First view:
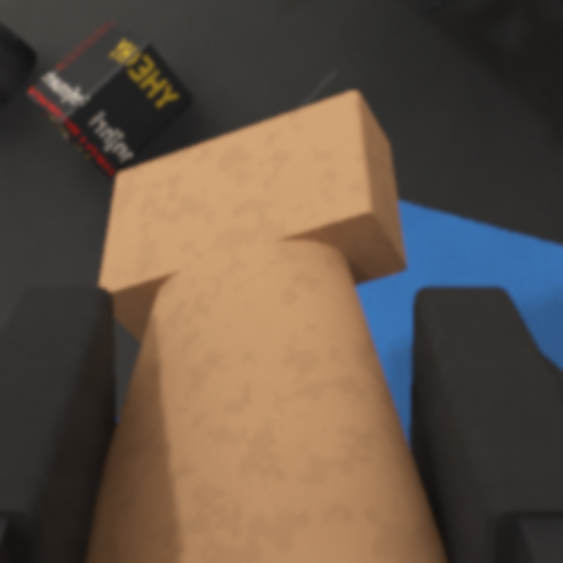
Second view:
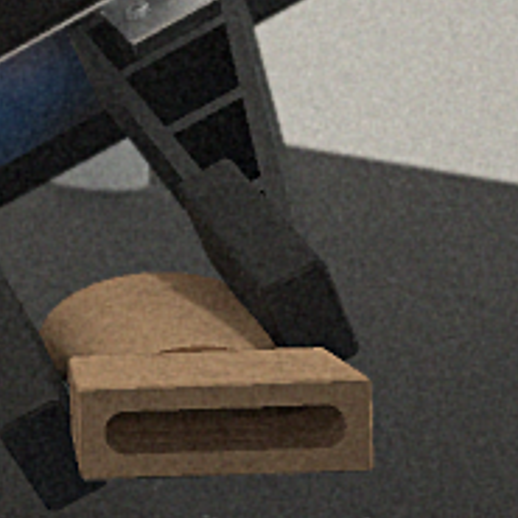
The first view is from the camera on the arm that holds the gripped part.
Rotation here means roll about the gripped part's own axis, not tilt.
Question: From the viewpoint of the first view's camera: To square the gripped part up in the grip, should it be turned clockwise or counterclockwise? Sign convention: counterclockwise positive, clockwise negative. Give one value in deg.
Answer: -26
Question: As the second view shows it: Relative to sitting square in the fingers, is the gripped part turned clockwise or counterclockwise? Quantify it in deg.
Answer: clockwise, 26°
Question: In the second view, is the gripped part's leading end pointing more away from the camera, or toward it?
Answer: toward
